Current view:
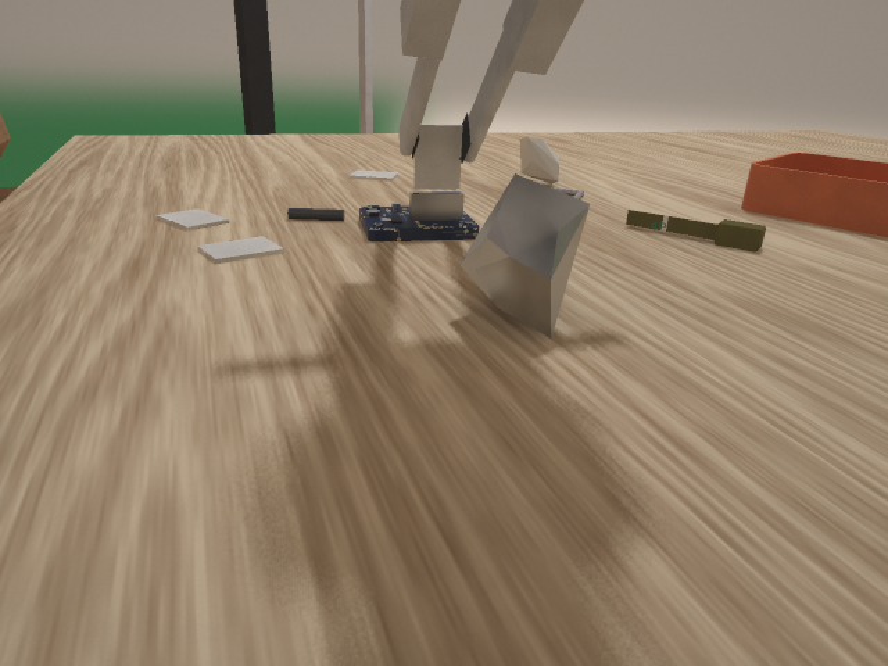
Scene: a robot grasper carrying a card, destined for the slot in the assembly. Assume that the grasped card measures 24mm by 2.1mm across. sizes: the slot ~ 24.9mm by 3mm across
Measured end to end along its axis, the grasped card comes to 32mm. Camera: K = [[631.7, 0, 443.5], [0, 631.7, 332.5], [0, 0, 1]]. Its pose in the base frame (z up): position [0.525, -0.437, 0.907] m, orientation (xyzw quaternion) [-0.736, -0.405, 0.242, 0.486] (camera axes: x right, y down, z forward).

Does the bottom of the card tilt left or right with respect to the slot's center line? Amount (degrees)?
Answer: 0°
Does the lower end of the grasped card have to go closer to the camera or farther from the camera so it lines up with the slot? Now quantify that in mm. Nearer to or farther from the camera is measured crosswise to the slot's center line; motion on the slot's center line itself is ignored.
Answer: Hard to tell from this view: probably between 13.0 mm closer and 2.0 mm farther. A closer look or another angle would help.
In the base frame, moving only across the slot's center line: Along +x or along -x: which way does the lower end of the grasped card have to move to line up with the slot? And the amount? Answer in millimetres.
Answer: -x, 0.1 mm
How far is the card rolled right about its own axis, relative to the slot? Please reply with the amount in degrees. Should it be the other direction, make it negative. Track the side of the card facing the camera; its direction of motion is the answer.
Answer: 0
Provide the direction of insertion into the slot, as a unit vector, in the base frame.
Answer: [0.00, 0.00, -1.00]
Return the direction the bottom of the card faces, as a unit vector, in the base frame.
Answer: [0.00, 0.00, -1.00]
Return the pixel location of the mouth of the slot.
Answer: [436, 193]
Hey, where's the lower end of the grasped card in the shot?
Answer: [436, 188]
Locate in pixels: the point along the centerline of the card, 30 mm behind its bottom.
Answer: [438, 128]
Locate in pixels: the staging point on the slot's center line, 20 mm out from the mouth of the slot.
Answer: [438, 153]
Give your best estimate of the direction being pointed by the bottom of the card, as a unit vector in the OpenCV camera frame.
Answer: [-0.04, 0.91, 0.41]
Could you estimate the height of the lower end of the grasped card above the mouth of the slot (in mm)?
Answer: 2.2 mm
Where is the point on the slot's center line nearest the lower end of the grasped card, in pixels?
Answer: [436, 188]
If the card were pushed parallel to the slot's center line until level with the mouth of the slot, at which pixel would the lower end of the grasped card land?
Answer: [436, 193]
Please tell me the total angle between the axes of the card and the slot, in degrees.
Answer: 0°
